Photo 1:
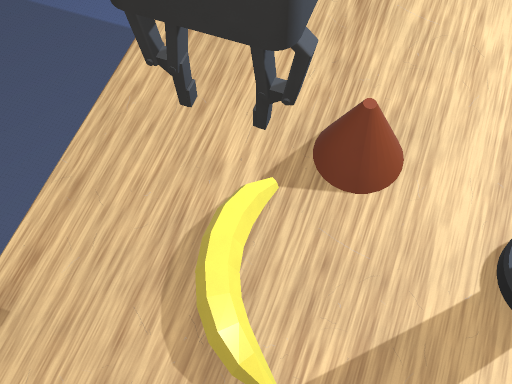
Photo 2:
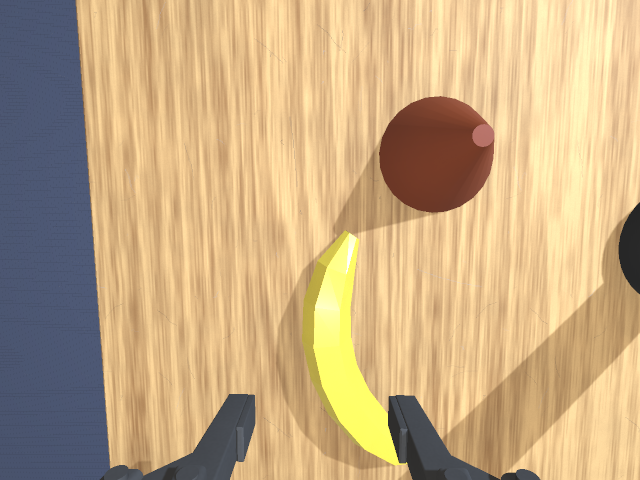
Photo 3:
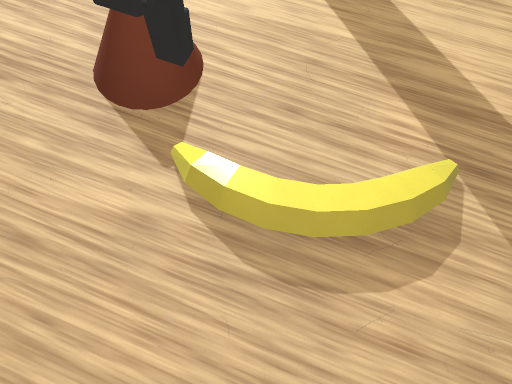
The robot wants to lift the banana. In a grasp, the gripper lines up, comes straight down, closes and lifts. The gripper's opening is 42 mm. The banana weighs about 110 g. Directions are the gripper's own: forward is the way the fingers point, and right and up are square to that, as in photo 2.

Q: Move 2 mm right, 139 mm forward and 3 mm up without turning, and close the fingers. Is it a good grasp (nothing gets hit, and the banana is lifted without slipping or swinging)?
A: Yes.

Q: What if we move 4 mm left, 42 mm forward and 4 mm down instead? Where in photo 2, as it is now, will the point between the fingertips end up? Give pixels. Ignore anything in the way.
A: [312, 361]

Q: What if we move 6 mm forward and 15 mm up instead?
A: [321, 355]

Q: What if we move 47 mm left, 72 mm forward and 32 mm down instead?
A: [233, 385]

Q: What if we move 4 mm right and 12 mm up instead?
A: [335, 372]
